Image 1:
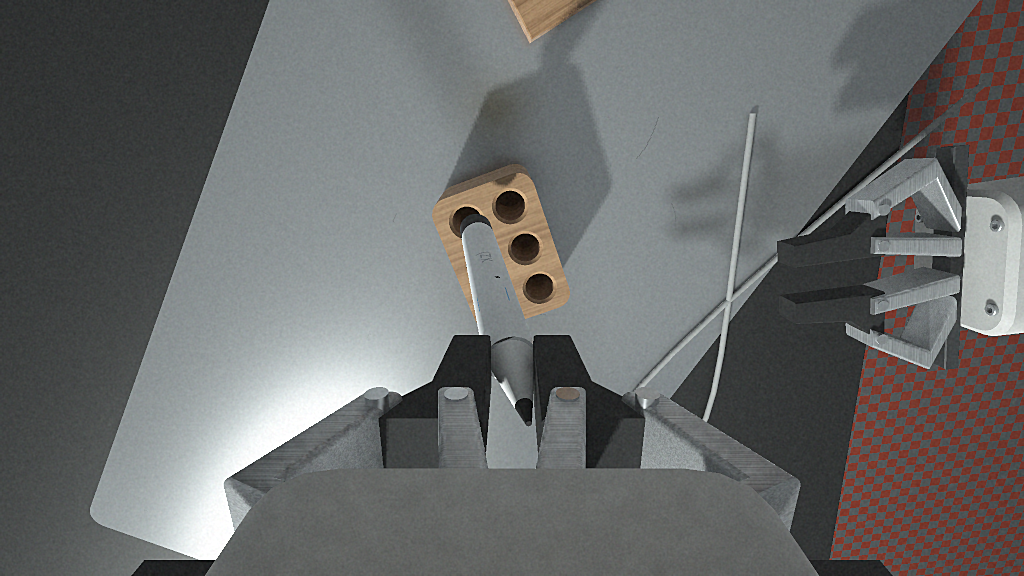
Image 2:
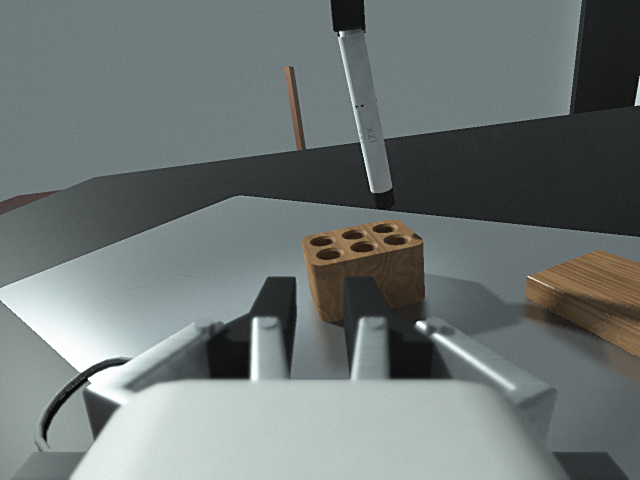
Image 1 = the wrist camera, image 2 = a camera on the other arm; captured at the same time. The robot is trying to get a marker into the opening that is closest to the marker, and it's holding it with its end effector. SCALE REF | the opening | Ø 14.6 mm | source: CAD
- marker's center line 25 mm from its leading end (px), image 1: [481, 248]
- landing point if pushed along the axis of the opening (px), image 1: [477, 219]
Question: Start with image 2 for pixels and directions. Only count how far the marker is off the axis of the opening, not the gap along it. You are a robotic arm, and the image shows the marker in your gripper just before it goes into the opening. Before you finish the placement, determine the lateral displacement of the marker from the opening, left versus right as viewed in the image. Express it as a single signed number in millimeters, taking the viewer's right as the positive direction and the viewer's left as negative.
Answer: +1.0 mm
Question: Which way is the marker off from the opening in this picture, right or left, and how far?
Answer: Right, 1.0 mm
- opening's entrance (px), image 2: [385, 228]
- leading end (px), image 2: [384, 205]
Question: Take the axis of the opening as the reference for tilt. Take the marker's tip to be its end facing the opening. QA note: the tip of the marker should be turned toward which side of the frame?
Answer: Left
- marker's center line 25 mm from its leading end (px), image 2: [378, 171]
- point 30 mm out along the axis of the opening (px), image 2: [381, 186]
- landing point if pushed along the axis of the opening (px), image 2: [386, 230]
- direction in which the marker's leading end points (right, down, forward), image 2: [0.26, 0.84, 0.47]
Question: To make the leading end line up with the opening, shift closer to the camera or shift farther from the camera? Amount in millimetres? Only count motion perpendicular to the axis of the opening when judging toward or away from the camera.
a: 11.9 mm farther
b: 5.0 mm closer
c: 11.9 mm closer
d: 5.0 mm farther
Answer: d
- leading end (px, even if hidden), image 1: [475, 228]
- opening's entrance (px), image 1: [467, 221]
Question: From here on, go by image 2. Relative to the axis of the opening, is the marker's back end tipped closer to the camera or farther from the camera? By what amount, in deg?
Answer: 7° closer
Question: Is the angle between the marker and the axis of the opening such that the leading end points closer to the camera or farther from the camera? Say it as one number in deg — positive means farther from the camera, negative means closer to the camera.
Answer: 7
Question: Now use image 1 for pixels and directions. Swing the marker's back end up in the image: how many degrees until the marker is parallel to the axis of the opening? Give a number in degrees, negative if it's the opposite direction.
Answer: 6
